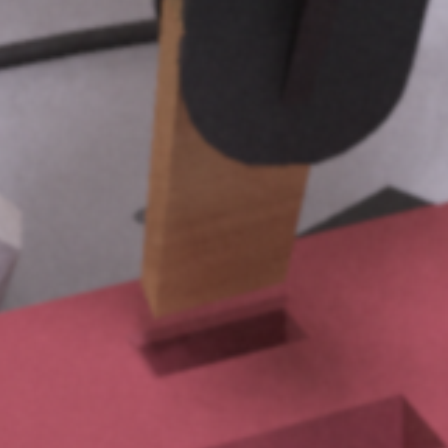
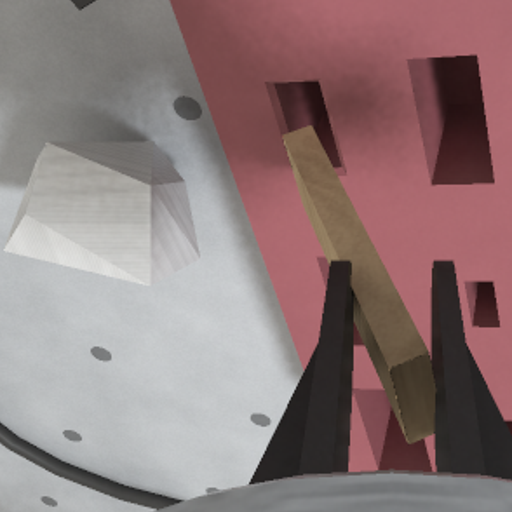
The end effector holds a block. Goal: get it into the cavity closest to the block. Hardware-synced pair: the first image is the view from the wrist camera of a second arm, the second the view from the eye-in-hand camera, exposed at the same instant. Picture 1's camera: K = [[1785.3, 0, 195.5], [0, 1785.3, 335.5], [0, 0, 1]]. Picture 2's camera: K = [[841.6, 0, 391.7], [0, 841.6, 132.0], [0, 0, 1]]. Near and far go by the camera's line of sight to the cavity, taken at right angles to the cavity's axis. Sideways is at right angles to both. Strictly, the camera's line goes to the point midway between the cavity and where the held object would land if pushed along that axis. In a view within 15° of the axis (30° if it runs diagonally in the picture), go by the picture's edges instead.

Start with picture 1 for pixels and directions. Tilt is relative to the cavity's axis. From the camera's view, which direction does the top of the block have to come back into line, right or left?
Left
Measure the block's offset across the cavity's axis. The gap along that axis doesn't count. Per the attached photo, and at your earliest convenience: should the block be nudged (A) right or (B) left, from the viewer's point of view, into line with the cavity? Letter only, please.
A
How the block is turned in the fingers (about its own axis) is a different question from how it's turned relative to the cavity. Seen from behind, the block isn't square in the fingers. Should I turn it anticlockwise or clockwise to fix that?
clockwise
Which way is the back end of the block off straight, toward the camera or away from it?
Toward the camera, by 30°.
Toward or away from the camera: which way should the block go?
Away from the camera
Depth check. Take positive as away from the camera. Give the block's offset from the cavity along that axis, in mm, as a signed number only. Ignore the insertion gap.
-2.6
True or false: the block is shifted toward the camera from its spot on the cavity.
True
